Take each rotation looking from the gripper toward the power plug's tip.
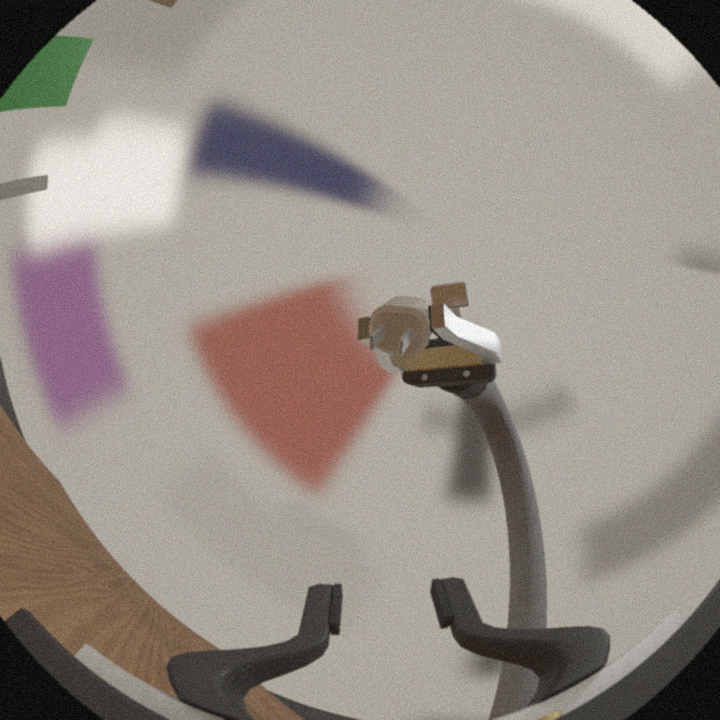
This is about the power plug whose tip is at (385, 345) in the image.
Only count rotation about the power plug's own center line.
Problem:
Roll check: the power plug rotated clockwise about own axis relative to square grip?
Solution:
no
